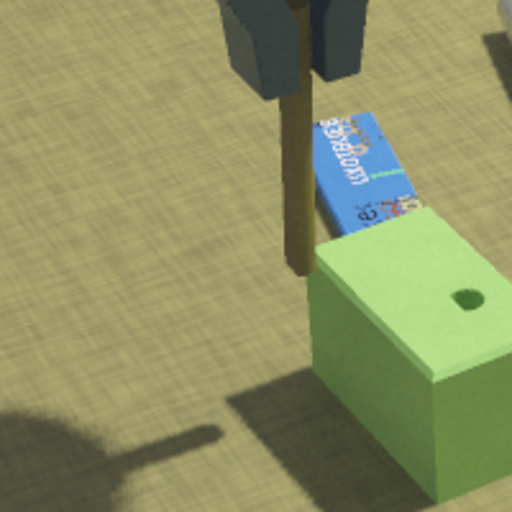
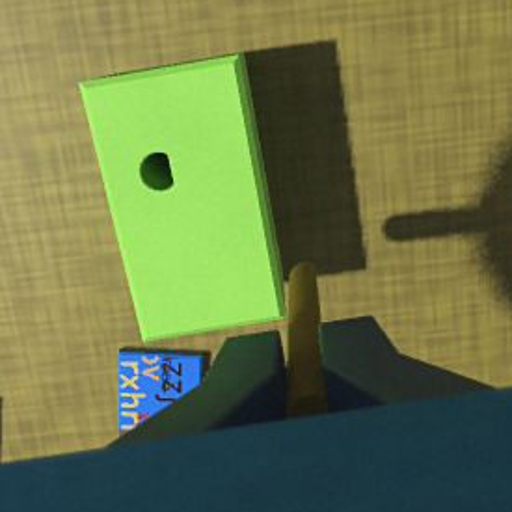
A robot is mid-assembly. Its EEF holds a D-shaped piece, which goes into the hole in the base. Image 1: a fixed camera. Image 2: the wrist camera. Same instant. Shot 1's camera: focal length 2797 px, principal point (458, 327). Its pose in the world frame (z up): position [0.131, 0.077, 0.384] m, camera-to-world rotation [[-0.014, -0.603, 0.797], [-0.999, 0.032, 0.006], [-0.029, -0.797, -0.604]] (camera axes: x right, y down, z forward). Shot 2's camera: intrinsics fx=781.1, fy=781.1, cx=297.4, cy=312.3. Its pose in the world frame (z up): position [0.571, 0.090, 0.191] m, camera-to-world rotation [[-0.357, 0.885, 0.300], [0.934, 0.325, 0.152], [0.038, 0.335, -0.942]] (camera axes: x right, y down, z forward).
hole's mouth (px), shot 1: (465, 299)
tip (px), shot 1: (300, 266)
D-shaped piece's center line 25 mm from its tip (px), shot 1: (296, 169)
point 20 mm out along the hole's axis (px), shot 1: (463, 221)
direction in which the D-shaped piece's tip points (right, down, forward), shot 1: [-0.01, 0.79, 0.61]
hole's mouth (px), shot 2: (159, 171)
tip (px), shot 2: (306, 278)
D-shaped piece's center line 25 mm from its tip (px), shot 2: (308, 317)
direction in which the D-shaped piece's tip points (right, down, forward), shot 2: [0.00, -0.32, 0.95]
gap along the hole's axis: 3 mm
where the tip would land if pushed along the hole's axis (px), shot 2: (305, 274)
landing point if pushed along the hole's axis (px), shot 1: (300, 277)
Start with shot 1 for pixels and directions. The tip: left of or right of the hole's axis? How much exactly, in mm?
35 mm left
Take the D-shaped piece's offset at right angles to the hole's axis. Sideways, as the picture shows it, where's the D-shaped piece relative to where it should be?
Too far left
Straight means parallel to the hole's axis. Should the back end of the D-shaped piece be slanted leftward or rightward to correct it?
It should be slanted leftward.
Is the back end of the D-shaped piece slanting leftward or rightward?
It slants rightward.
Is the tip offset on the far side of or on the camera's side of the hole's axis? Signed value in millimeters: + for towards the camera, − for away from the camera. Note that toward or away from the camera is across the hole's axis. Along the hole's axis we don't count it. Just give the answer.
-11
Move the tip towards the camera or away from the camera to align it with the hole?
towards
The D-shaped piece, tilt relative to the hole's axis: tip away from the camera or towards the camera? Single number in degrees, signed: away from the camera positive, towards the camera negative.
0.4
